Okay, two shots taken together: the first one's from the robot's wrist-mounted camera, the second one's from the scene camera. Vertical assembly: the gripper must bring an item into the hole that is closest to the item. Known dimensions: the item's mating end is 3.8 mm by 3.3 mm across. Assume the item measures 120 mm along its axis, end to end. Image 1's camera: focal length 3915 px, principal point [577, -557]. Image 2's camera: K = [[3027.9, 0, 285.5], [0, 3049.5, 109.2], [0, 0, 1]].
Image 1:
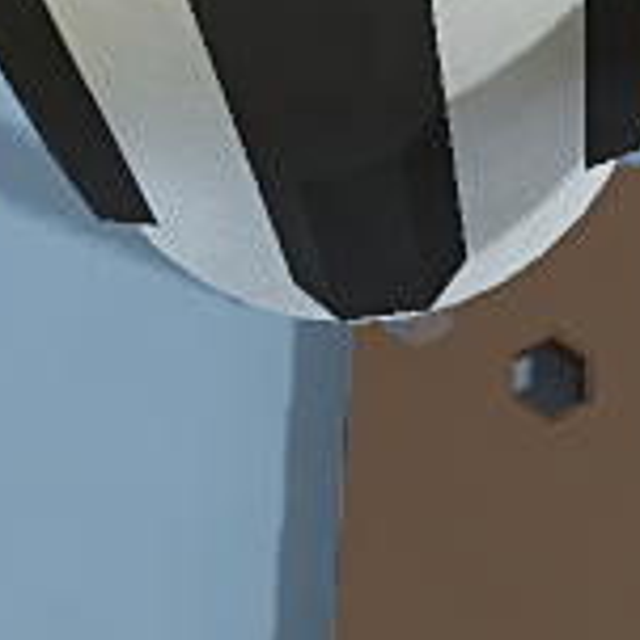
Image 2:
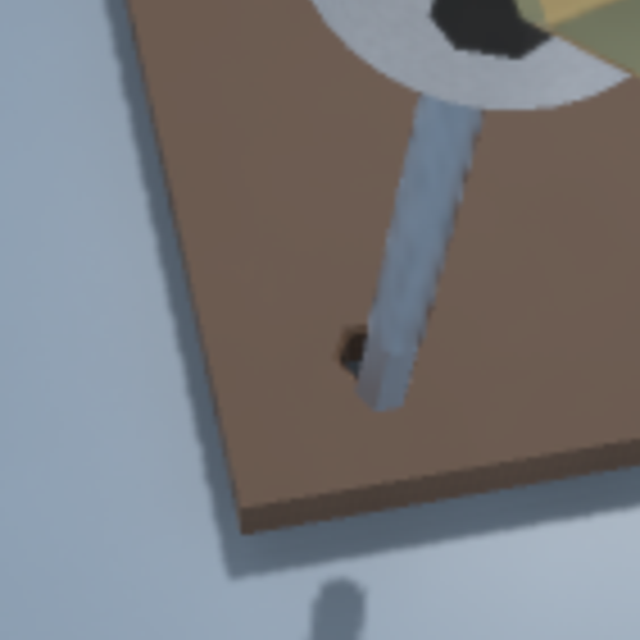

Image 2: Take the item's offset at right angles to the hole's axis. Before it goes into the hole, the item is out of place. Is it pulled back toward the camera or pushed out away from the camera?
Pulled back
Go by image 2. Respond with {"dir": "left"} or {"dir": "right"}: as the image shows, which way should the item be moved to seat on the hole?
{"dir": "left"}
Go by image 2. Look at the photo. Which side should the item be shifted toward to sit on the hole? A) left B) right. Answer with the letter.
A
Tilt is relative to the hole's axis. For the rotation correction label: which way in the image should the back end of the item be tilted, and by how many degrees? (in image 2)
Left, 3°
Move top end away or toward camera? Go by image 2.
away
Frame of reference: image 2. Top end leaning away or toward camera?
toward
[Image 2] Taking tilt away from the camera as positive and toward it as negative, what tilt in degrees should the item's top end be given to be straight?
+6°
